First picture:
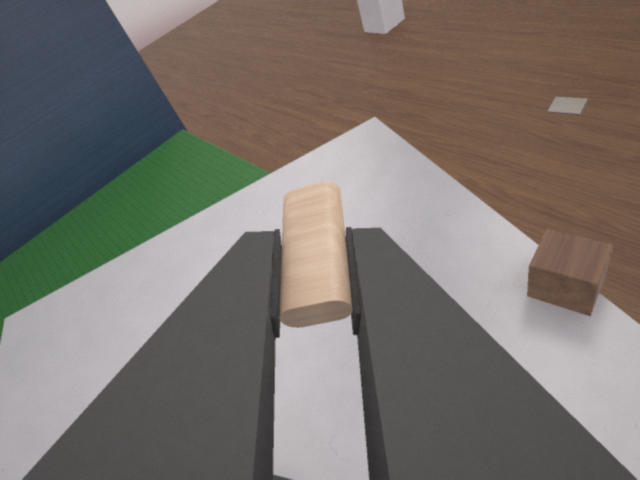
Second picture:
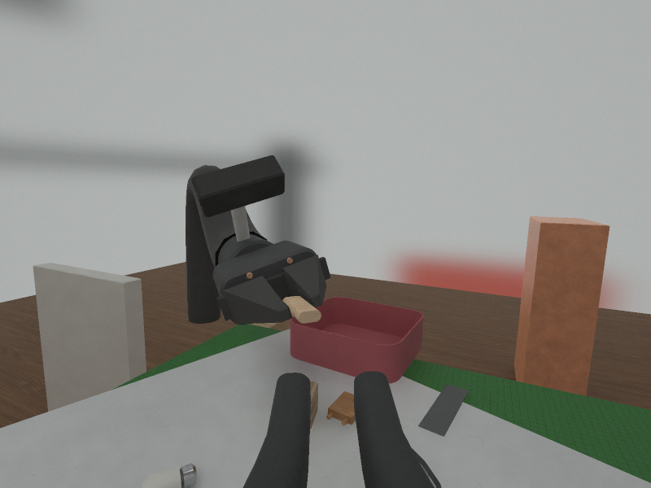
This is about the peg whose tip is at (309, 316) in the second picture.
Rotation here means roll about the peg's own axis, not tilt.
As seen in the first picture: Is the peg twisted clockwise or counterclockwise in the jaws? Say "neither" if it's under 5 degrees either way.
counterclockwise
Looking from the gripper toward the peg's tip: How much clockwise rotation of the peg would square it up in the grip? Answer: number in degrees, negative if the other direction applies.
17
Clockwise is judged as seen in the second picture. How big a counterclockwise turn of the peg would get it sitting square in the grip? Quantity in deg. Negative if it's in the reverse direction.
17
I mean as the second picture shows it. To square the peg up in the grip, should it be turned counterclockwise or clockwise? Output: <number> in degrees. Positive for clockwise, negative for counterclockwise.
-17
